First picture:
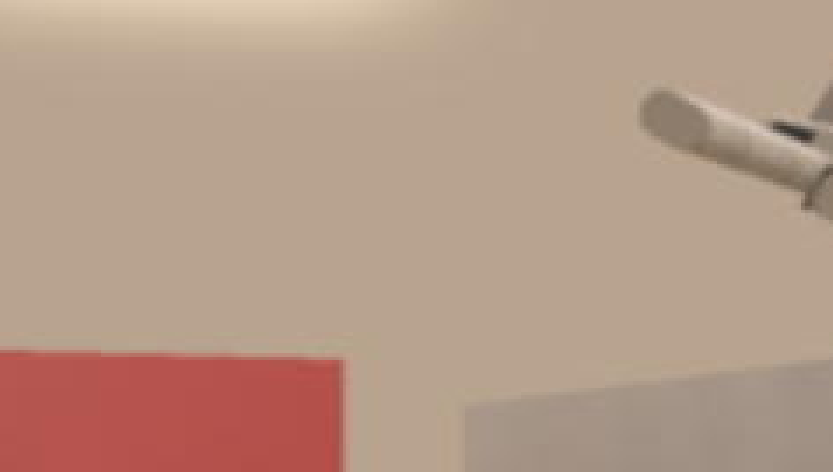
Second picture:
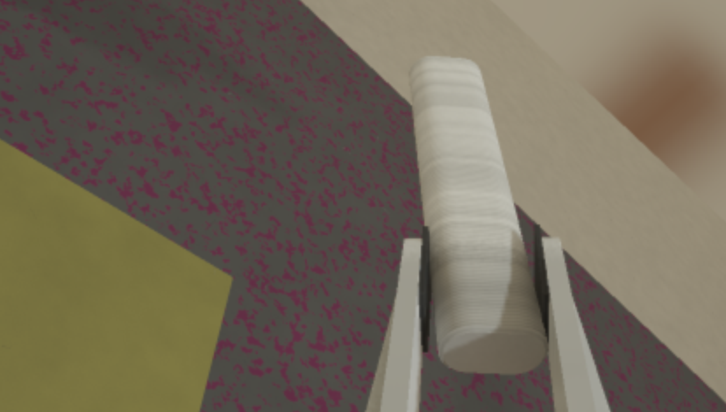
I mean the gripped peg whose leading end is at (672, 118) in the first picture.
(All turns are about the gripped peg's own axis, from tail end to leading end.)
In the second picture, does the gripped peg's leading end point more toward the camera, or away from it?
away
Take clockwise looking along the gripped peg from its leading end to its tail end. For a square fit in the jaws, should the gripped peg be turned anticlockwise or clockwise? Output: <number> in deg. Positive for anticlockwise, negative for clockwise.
-11
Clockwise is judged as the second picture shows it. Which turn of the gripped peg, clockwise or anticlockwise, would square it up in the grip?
anticlockwise
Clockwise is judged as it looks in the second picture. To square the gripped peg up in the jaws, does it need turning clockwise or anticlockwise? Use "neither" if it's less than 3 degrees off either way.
anticlockwise
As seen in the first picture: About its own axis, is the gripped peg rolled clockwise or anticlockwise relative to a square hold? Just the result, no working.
anticlockwise
